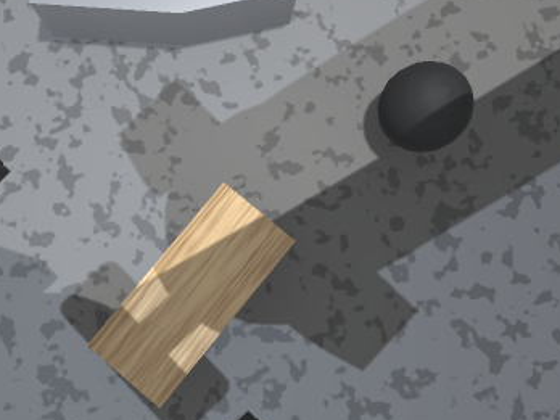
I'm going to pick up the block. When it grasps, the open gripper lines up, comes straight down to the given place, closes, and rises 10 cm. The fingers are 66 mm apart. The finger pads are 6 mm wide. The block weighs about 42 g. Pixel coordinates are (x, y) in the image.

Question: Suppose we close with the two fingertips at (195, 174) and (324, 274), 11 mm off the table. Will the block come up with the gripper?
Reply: Yes
